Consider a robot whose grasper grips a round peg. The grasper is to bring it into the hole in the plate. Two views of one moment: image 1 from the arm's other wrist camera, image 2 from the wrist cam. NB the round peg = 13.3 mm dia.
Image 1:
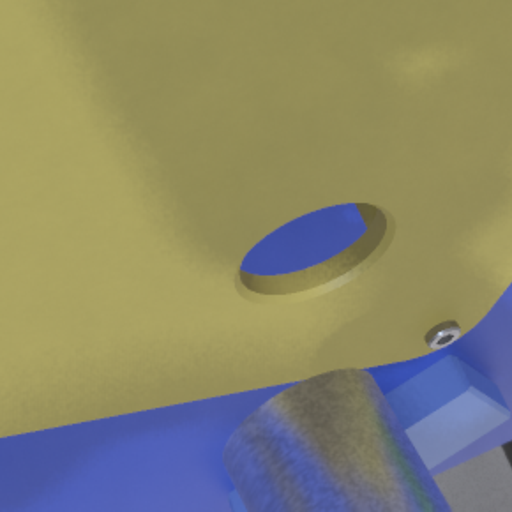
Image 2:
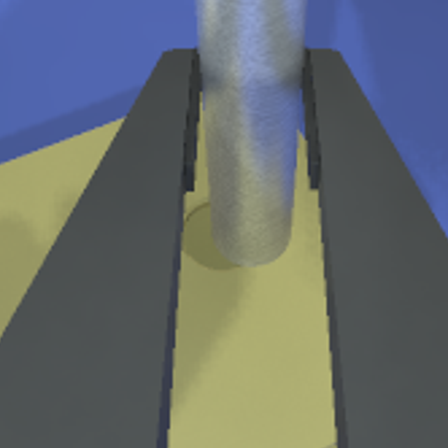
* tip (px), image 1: [301, 421]
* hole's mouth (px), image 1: [317, 255]
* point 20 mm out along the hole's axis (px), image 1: [400, 436]
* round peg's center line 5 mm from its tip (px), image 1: [327, 469]
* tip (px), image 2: [251, 230]
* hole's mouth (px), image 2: [221, 233]
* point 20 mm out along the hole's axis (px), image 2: [230, 183]
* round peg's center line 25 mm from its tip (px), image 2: [251, 157]
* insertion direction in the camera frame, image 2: [-0.10, 0.61, 0.79]
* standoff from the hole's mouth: 16 mm
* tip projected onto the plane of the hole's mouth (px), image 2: [242, 268]
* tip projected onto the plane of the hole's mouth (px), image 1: [237, 265]
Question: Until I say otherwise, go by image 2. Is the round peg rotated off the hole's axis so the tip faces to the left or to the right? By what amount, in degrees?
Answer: 6° right
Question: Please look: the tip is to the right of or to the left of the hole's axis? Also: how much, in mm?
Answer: 5 mm right
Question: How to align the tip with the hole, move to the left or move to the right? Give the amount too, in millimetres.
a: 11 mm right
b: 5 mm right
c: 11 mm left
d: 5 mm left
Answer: d
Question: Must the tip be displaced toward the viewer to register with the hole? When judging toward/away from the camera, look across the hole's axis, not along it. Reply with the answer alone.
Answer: no
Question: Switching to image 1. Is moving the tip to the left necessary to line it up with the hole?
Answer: no
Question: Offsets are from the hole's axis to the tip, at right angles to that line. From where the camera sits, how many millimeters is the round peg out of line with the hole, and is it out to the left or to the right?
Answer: 7 mm, to the left
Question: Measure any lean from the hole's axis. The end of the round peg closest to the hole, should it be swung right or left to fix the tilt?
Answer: It should be swung right.
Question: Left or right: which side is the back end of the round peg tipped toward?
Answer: Right
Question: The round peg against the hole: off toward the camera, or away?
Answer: toward the camera
